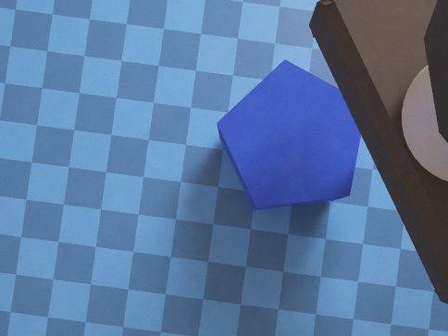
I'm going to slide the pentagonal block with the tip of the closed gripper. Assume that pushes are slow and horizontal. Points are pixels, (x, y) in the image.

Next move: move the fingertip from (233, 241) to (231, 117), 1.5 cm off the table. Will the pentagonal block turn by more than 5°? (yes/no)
yes
